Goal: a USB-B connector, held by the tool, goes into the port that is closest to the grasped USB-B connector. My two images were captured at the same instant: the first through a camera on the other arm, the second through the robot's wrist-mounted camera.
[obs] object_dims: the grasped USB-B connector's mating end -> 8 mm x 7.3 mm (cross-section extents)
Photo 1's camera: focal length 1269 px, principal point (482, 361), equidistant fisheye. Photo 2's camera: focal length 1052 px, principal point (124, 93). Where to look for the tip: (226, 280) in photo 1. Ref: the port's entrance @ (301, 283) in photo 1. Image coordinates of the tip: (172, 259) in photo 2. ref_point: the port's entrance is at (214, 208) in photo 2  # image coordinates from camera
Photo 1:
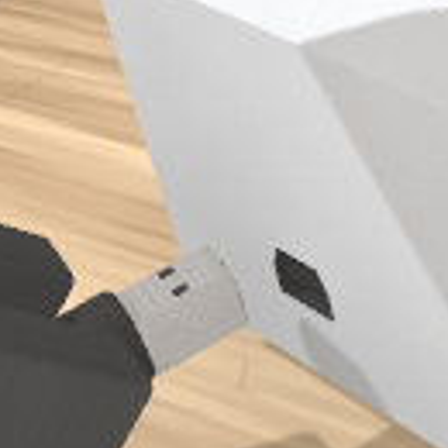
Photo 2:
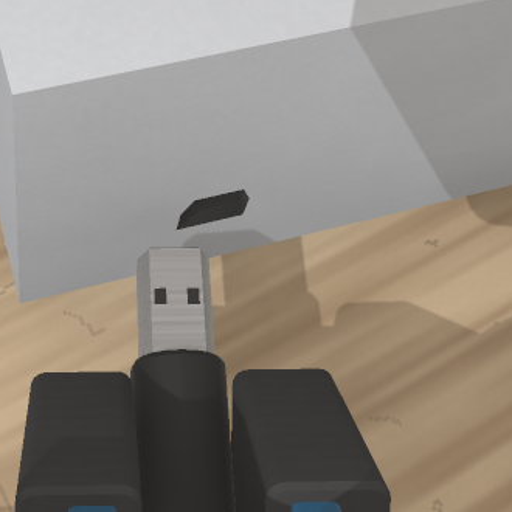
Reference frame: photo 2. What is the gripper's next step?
Tilt the USB-B connector's back end 14° right and 4° away from the camera, pivoting on its tip. Roll it 3° clockwise, as seen from its back end. Shift the USB-B connector 0.6 cm right and 0.2 cm away from the camera. Then slide it straight in.
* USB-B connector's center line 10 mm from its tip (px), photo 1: (147, 324)
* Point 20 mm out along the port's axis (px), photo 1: (170, 400)
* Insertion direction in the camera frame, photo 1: [0.62, -0.63, 0.47]
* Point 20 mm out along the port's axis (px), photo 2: (272, 374)
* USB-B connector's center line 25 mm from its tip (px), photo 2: (183, 493)
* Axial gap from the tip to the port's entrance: 0.5 cm
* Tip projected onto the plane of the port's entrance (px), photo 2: (159, 219)
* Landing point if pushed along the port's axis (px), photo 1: (257, 253)
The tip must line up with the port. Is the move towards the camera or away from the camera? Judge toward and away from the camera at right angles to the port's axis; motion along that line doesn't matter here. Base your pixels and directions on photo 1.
Towards
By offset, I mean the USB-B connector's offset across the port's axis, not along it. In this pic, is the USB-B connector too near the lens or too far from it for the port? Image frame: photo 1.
Too far
